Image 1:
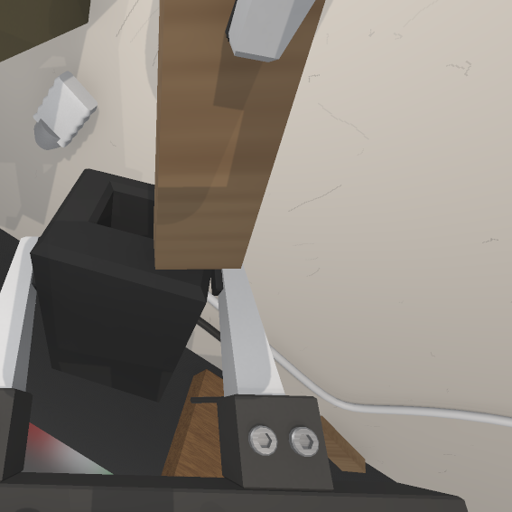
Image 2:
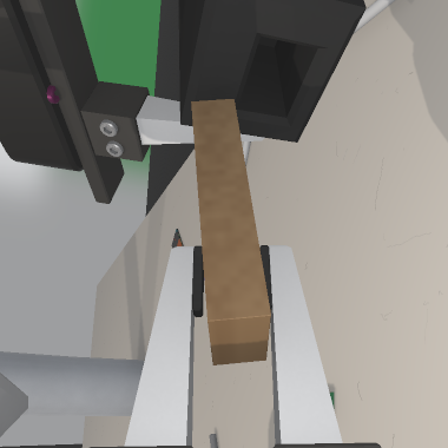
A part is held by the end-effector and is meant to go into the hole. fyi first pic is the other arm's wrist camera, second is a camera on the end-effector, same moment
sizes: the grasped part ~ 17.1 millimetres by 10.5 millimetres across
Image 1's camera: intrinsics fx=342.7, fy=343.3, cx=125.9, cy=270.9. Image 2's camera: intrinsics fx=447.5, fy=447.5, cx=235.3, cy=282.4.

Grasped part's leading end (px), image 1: x=194, y=250
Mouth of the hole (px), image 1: x=145, y=211
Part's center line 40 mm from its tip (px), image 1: x=230, y=23
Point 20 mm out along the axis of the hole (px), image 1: x=158, y=135
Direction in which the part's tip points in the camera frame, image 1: [0.04, 0.66, 0.75]
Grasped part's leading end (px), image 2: x=214, y=129
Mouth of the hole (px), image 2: x=275, y=85
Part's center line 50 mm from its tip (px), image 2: x=233, y=287
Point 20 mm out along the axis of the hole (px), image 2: x=285, y=145
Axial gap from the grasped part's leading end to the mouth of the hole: 3.6 mm
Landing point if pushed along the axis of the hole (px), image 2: x=213, y=120
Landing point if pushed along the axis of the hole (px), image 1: x=190, y=262

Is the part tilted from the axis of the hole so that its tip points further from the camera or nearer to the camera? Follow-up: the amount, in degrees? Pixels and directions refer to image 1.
0°

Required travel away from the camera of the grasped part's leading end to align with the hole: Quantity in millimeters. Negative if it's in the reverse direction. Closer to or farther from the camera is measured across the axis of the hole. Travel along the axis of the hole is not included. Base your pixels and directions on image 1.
13.0

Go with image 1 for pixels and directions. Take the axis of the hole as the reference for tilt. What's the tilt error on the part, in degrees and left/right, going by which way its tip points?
8° right

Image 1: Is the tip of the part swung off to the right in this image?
Yes.

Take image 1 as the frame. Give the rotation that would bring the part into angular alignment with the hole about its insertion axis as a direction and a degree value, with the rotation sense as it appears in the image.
clockwise 15 deg

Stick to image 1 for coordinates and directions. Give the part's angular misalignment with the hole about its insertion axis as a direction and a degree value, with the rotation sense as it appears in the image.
anticlockwise 15 deg

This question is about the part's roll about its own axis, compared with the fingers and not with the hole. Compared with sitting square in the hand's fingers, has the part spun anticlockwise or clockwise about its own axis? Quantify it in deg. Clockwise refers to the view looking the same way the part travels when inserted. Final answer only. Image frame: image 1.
Anticlockwise, 1°

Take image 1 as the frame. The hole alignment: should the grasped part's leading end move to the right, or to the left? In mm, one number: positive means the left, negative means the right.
13.1

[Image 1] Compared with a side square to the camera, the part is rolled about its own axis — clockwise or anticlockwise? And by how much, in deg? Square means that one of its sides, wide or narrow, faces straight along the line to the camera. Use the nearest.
Anticlockwise, 13°

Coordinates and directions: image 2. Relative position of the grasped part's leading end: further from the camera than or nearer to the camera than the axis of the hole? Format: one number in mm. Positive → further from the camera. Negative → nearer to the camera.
8.2

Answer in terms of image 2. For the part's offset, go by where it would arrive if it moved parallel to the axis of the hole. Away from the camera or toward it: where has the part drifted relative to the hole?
Away from it
